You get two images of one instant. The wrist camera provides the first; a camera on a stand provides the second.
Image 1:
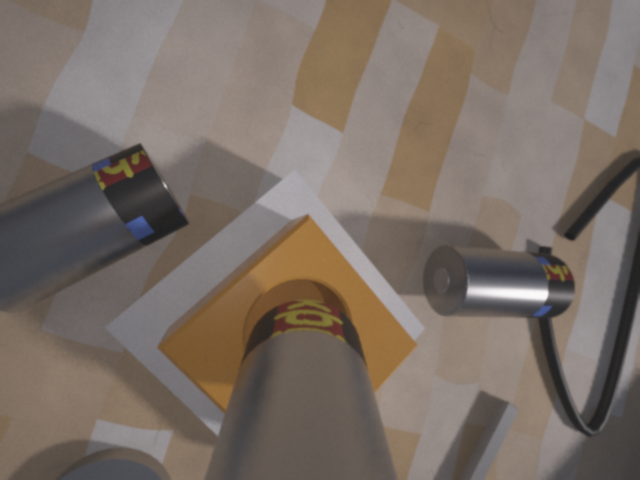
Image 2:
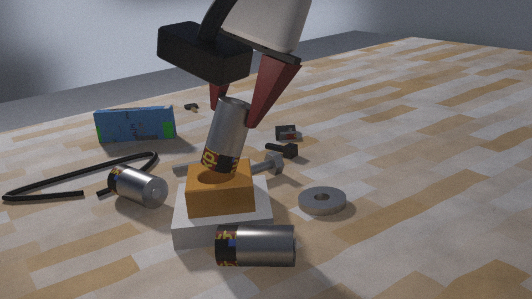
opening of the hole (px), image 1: (300, 332)
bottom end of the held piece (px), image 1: (304, 351)
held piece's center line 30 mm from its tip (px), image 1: (302, 435)
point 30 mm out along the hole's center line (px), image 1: (330, 364)
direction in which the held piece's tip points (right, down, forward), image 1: [-0.03, -0.26, 0.97]
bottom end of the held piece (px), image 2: (218, 165)
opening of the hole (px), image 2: (216, 175)
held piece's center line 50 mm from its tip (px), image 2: (233, 114)
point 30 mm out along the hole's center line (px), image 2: (212, 144)
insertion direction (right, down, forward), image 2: [0.07, 0.92, 0.38]
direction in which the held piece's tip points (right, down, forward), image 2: [-0.30, 0.91, 0.29]
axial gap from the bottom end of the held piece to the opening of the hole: 8 mm
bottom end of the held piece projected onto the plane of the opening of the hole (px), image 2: (219, 174)
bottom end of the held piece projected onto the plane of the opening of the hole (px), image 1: (297, 343)
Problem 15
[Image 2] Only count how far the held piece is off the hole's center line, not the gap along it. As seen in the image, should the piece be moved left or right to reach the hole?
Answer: Left
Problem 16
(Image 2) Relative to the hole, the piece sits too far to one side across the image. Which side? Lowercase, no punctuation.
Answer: right
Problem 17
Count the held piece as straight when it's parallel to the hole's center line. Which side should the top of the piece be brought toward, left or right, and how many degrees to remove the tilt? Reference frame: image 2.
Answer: Left, 22°
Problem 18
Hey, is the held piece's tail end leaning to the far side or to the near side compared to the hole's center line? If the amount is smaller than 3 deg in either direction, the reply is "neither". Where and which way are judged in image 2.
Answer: neither
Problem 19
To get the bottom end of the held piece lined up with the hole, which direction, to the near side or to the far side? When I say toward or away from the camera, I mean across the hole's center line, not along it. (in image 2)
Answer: near side
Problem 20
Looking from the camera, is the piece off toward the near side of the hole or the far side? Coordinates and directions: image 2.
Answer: Far side
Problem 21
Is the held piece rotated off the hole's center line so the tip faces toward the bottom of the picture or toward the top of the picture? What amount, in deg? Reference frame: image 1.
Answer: up, 16 deg
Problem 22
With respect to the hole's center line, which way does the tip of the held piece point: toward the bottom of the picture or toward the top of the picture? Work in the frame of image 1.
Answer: up
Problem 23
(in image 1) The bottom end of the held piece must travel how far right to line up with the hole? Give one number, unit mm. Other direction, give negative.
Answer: 1
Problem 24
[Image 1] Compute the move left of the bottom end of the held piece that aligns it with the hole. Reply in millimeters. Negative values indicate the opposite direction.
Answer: -1
